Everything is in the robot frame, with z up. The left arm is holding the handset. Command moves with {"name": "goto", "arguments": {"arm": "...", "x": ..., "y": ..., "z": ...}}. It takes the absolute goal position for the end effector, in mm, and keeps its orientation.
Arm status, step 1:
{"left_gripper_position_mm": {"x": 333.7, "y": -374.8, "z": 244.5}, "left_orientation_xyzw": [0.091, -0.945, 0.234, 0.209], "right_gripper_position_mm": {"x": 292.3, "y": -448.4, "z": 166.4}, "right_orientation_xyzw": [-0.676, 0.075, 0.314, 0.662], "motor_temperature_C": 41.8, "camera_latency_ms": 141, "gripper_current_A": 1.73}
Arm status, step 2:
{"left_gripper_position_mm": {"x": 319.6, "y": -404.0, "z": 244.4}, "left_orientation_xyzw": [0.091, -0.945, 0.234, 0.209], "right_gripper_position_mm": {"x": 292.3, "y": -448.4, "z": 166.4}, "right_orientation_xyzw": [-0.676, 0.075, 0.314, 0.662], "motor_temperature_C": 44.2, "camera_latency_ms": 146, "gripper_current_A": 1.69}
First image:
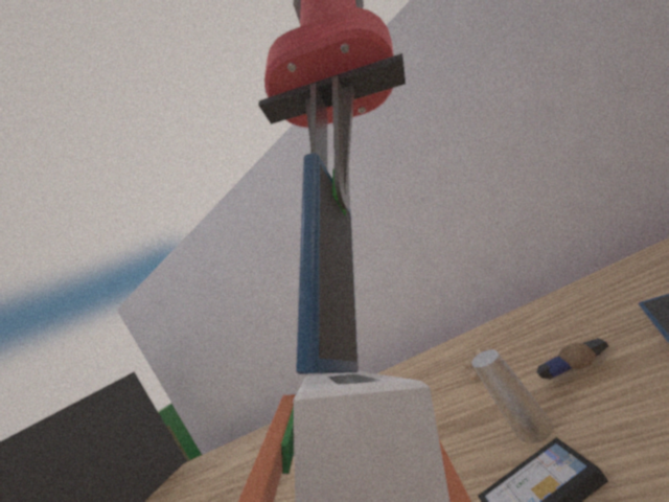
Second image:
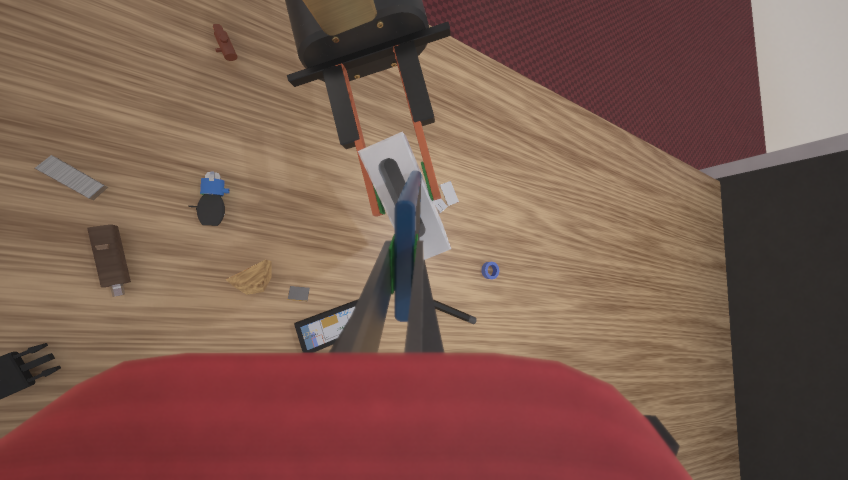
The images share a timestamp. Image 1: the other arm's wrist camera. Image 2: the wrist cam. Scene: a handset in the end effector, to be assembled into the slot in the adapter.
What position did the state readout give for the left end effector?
{"x": 319.6, "y": -404.0, "z": 244.4}
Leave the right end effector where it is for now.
{"name": "goto", "arguments": {"arm": "right", "x": 292.3, "y": -448.4, "z": 166.4}}
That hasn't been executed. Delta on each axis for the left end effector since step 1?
{"x": -14.1, "y": -29.2, "z": -0.1}
